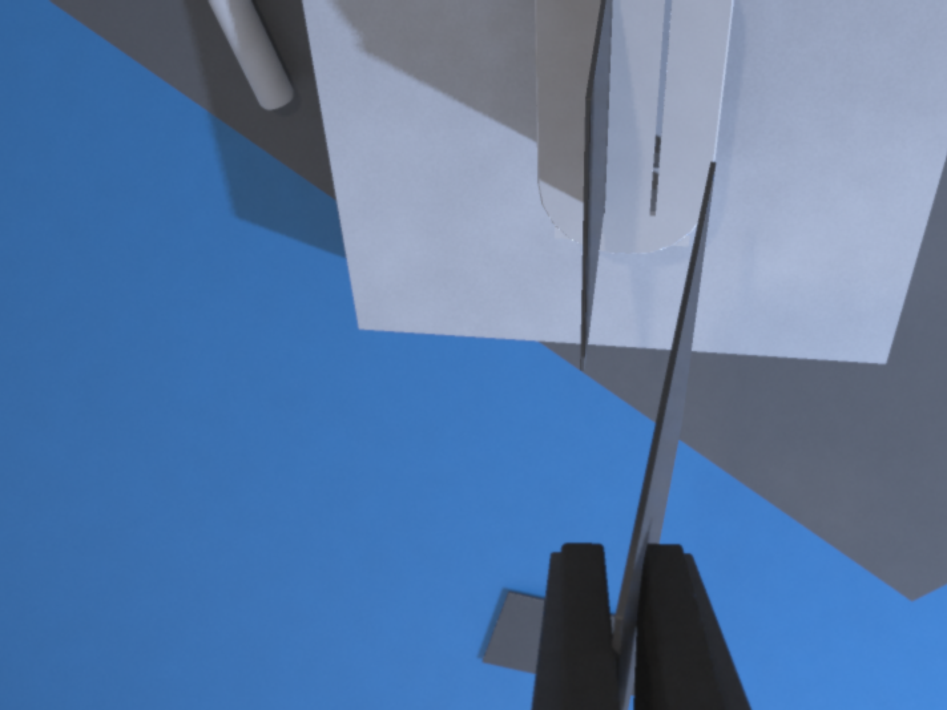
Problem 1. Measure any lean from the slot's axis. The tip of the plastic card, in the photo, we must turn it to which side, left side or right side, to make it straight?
left
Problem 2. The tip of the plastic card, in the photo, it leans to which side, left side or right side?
right
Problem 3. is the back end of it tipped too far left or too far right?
left
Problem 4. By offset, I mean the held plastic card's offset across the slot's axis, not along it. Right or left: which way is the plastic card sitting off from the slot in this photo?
right
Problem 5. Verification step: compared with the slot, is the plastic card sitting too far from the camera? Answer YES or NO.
YES
